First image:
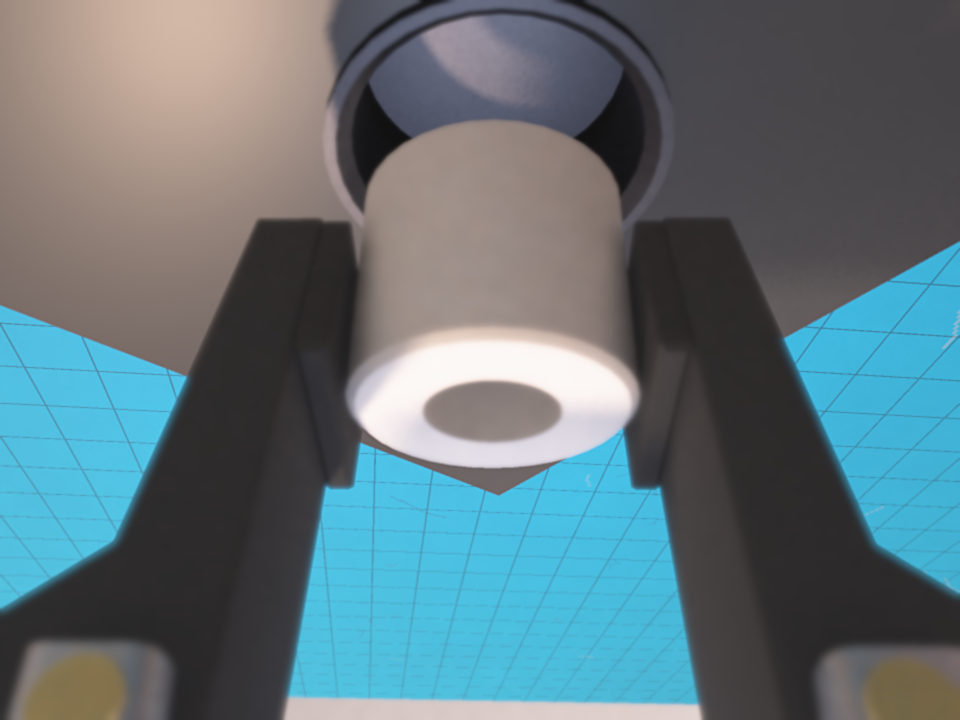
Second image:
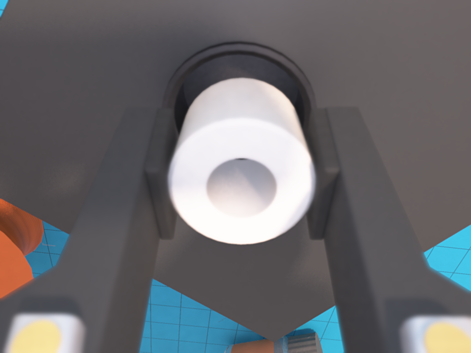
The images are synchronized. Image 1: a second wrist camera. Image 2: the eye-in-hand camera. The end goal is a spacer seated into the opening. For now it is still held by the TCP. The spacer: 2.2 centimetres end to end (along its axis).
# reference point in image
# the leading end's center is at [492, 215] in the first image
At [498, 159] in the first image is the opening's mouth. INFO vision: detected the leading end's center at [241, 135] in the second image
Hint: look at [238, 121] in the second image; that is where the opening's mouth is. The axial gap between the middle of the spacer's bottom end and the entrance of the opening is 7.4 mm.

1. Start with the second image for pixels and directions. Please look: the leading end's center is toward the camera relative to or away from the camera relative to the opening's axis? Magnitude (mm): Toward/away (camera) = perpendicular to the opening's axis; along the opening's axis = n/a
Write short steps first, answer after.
The second image: leading end at [241, 135], opening at [238, 121]
The first image: leading end at [492, 215], opening at [498, 159]
Let g be the gap along the axis, d the offset away from the second image's camera, and s the offset to the right in the second image
s ≈ 0.7 mm
In the second image it looks 2.8 mm out along the axis: 0.48 g + 0.88 d - 0.01 s = 2.8
In the first image it looks 5.3 mm out along the axis: 0.64 g - 0.77 d - 0.06 s = 5.3
Solving: g = 7.4 mm, d = -0.8 mm
Final answer: toward, 0.8 mm
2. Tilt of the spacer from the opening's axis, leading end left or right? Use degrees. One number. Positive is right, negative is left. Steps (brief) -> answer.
Leading end at [241, 135]
20 mm back along its center line: [241, 183]
If it were straight, that would be at [239, 193]
The difference has a component of 1.8 px right
At about 5.74 px/mm, that's 1.8 / 5.74 = 0.3 mm
Its rear end leans asin(0.3 / 20) = 1° that way, so its leading end points left
Final answer: -1
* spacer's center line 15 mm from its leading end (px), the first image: [492, 344]
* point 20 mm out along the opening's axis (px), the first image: [504, 307]
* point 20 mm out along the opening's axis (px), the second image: [236, 172]
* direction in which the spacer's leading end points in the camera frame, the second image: [0.01, -0.50, 0.86]
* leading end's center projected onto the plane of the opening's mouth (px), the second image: [242, 118]
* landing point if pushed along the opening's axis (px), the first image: [491, 165]
